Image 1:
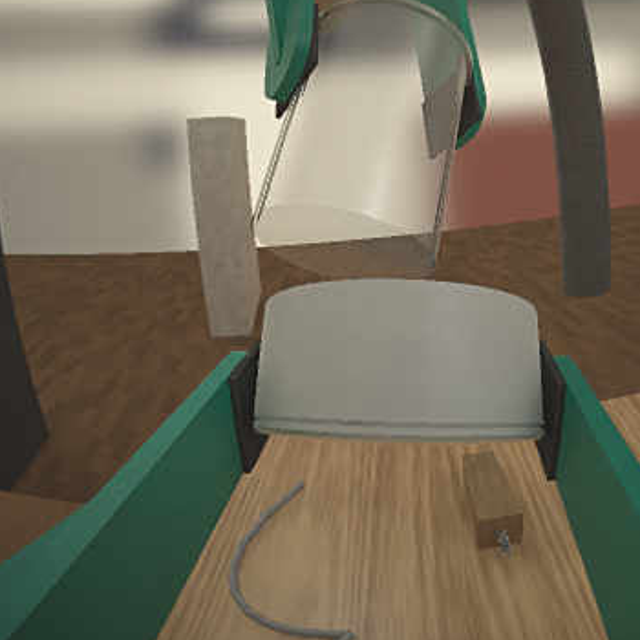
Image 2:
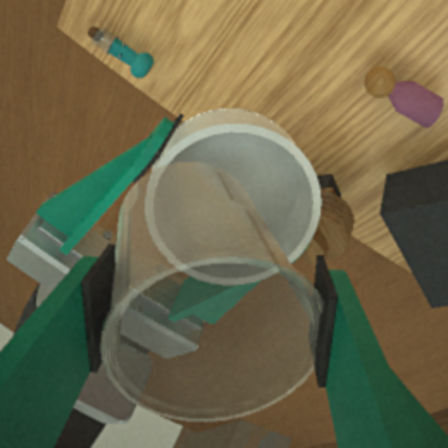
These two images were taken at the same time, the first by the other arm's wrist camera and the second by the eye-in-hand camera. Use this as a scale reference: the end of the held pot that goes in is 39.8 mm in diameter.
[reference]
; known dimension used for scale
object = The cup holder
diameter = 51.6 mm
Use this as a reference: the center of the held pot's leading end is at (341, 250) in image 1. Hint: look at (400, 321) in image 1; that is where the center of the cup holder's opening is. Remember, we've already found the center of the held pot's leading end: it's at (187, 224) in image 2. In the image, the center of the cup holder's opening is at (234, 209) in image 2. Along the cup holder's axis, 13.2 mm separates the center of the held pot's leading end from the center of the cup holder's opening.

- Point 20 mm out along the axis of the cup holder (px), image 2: (239, 236)
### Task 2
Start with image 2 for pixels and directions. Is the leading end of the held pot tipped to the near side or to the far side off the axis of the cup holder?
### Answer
Near side
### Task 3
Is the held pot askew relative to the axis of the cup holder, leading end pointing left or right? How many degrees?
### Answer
Left, 7°
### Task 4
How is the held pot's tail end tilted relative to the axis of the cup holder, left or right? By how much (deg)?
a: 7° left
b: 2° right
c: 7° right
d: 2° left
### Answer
c
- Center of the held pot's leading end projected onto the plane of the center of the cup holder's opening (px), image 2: (187, 207)
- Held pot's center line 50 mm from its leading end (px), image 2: (214, 334)
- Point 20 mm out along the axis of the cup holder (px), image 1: (403, 236)
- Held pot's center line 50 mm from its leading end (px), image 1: (385, 74)
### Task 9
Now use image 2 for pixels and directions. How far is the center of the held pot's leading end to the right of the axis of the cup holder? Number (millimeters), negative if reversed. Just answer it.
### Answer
-14.6
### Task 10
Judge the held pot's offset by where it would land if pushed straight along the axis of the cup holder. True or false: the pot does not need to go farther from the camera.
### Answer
False
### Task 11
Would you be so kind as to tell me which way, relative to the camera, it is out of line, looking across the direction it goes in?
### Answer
Toward the camera
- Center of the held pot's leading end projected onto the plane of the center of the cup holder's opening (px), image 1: (336, 310)
